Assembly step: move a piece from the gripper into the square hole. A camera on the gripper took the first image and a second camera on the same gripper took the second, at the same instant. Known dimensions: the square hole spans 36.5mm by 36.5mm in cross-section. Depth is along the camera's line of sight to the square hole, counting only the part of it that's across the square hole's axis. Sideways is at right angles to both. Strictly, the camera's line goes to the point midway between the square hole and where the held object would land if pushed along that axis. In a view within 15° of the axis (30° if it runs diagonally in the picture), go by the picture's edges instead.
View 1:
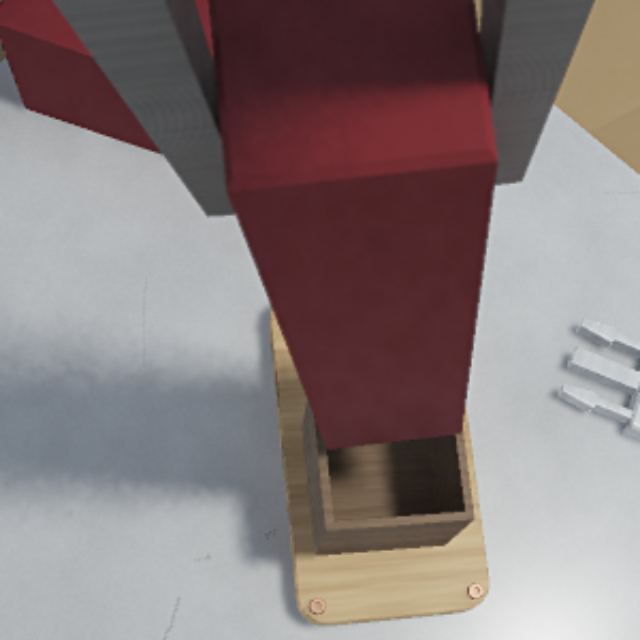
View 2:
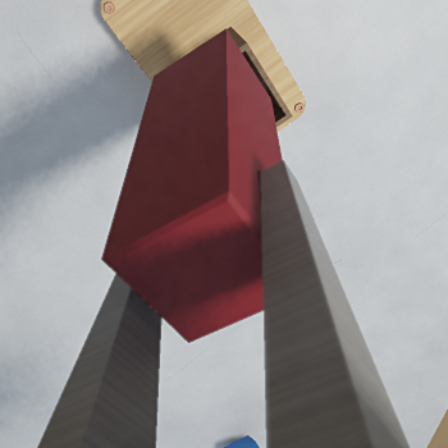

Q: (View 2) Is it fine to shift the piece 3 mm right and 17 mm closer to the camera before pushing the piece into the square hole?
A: Not yet. That move goes the wrong way. Tilt the piece's tail end 11.8° right, pivoting on its tip. Shift the piece 3 mm right and 17 mm farther from the camera. Then guide it straight in.
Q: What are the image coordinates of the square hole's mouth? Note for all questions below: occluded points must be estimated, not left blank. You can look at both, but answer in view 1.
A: (393, 451)
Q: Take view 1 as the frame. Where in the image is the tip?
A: (387, 379)
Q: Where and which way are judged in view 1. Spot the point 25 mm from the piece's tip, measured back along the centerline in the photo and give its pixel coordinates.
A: (382, 339)
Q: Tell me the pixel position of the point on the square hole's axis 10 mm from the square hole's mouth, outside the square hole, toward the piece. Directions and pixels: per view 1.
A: (399, 440)
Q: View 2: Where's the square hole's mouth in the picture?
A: (232, 107)
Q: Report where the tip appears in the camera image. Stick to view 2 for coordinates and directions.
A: (213, 86)
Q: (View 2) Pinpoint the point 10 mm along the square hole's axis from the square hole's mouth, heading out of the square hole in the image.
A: (237, 115)
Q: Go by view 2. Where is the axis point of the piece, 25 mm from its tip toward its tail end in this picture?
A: (212, 112)
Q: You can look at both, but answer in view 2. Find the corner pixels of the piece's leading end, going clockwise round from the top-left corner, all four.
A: (158, 75), (225, 31), (267, 97), (203, 135)
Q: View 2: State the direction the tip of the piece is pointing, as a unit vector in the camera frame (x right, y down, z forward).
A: [0.01, -0.58, 0.81]
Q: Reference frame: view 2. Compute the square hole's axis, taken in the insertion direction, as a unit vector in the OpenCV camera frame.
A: [-0.17, -0.48, 0.86]
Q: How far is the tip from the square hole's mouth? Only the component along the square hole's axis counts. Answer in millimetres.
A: 10 mm
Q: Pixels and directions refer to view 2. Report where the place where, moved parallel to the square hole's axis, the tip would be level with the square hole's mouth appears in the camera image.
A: (209, 79)
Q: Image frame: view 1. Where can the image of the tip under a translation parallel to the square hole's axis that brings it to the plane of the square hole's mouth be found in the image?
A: (381, 393)
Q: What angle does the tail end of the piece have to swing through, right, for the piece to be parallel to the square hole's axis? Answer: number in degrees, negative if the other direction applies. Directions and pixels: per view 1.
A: 10.3
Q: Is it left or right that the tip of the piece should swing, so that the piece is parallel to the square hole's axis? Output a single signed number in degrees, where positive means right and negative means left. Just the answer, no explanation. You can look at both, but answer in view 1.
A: -10.3
